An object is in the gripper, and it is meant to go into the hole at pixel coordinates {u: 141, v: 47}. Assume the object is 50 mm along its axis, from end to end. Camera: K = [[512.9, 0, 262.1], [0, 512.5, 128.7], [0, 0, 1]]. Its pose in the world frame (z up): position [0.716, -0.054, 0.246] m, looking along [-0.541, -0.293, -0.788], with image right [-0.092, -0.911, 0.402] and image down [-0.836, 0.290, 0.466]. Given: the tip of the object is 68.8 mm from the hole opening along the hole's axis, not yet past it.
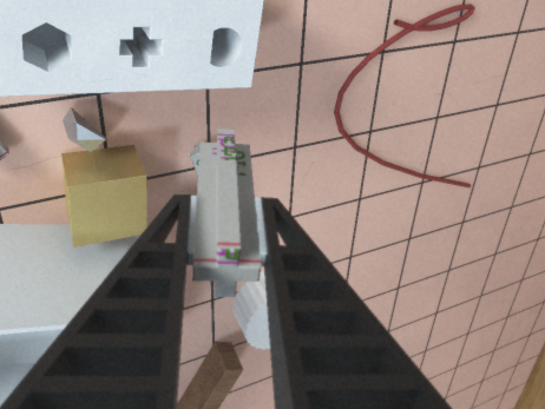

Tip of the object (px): (224, 149)
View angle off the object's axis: 33°
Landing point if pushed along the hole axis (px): (166, 65)
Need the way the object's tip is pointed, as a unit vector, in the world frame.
[-0.02, -0.33, -0.94]
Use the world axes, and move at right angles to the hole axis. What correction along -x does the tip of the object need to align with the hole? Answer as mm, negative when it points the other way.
-10
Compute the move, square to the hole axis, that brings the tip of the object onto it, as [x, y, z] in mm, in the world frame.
[10.1, 8.2, 0.0]
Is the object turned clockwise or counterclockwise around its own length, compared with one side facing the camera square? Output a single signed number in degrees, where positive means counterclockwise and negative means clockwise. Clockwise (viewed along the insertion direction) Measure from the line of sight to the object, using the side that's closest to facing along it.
-4
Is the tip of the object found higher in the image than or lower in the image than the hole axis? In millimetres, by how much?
Lower, 9 mm
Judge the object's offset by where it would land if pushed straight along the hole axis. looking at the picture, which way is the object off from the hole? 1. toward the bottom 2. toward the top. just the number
1
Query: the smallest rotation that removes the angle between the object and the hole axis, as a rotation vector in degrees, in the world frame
[19, -1, 0]
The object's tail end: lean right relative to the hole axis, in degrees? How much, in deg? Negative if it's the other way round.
-20
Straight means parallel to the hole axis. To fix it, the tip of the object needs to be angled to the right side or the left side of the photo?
It needs to be angled to the left side.
